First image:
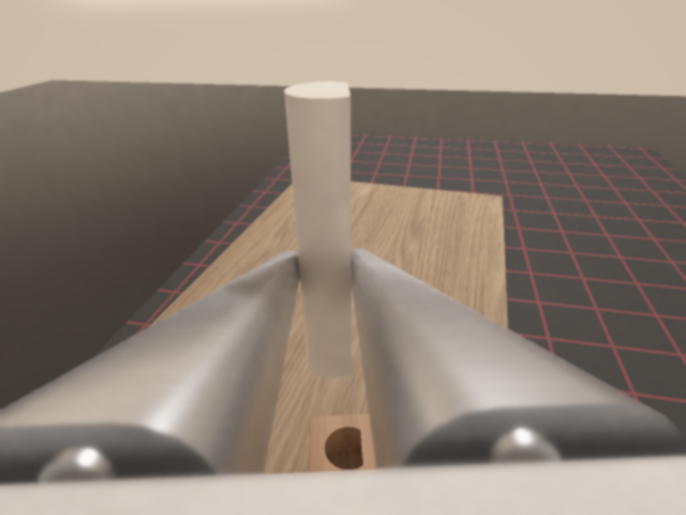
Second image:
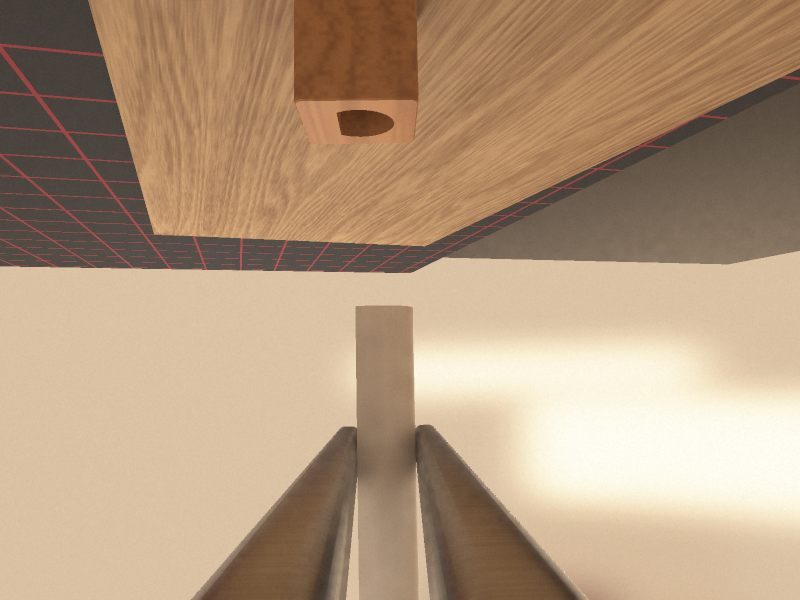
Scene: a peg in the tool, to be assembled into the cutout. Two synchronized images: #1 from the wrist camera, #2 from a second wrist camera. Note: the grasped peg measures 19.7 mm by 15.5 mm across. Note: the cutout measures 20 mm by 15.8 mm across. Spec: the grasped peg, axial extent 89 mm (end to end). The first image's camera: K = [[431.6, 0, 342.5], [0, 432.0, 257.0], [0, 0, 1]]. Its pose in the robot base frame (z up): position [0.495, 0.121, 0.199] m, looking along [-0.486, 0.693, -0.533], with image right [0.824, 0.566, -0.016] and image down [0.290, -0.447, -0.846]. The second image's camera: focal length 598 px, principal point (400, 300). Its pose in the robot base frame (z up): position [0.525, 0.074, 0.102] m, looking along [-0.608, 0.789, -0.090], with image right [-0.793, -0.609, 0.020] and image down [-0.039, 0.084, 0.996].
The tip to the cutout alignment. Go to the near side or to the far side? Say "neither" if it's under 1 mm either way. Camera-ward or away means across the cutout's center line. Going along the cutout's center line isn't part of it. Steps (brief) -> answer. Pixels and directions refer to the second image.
The second image: tip at (377, 308), cutout at (359, 124)
The first image: tip at (334, 356), cutout at (348, 447)
Let g be the gap along the axis, d the offset away from the second image's camera, and s the offset to the right in the second image
s ≈ 4.3 mm
In the second image it looks 48.9 mm out along the axis: 0.93 g + 0.37 d = 48.9
In the first image it looks 29.2 mm out along the axis: 0.56 g + 0.83 d = 29.2
Solving: g = 52.7 mm, d = -0.4 mm
=> neither
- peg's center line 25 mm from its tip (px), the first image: (332, 300)
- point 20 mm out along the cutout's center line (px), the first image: (347, 416)
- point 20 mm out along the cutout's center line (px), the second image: (360, 192)
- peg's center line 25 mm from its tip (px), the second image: (378, 399)
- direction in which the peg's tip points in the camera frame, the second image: [-0.02, -1.00, 0.09]
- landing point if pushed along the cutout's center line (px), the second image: (374, 123)
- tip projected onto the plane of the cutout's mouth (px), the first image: (338, 448)
